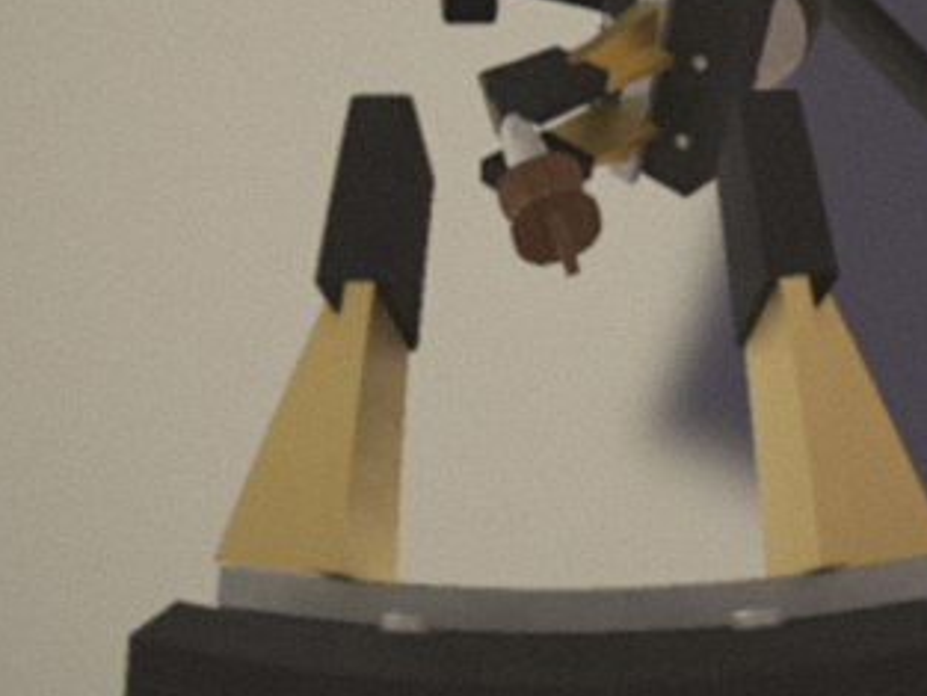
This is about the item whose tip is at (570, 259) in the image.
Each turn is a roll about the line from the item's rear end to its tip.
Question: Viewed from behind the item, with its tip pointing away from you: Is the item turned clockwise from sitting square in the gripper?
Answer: Yes

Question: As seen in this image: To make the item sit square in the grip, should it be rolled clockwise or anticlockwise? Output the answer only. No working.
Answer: Clockwise

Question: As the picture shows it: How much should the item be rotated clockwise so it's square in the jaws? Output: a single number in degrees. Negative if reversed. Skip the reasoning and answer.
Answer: 19
